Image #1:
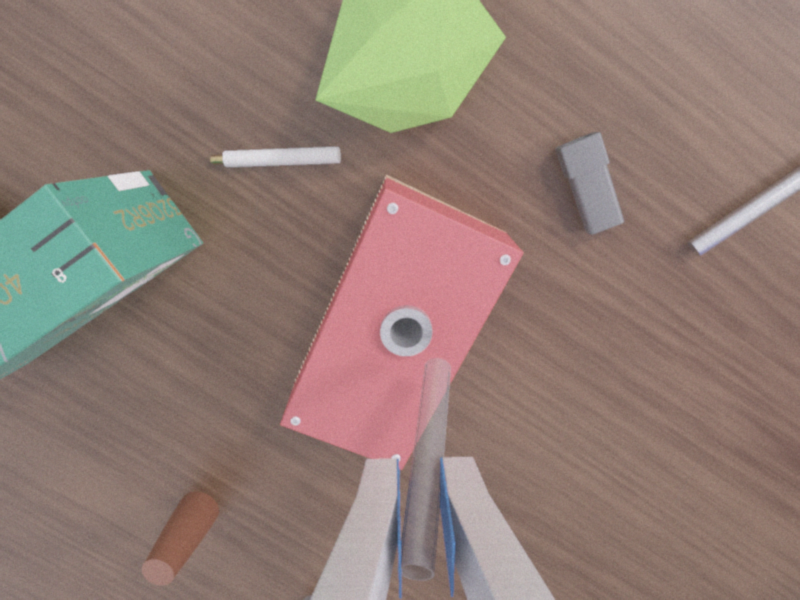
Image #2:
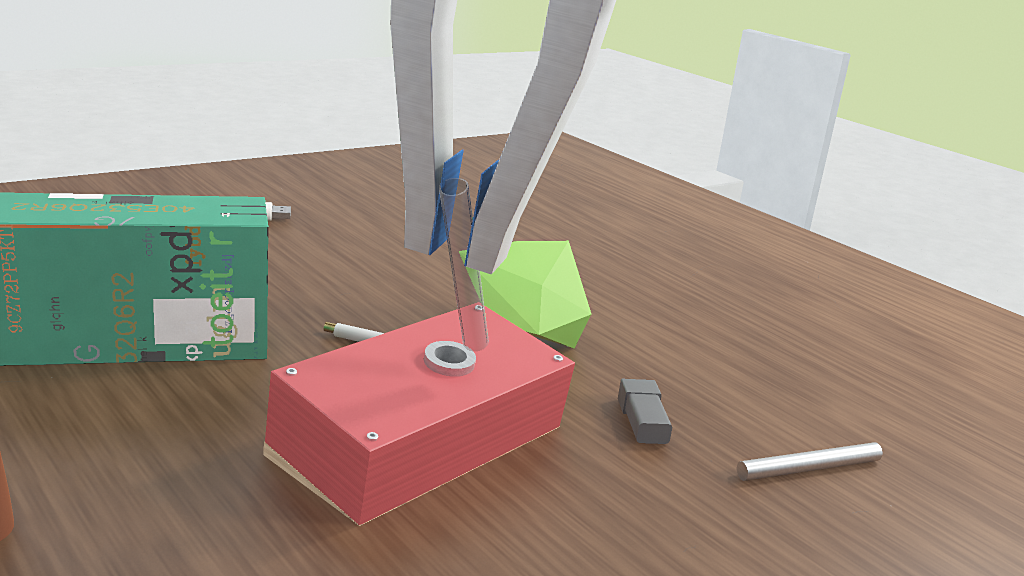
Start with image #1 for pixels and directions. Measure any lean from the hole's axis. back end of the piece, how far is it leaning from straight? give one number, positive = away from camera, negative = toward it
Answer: +19°
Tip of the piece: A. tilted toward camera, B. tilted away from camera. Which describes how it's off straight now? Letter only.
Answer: A
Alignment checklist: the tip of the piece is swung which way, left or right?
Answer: right
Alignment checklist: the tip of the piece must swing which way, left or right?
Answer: left
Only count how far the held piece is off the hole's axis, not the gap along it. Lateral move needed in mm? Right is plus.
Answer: -11 mm
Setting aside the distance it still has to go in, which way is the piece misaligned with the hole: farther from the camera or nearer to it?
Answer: Farther
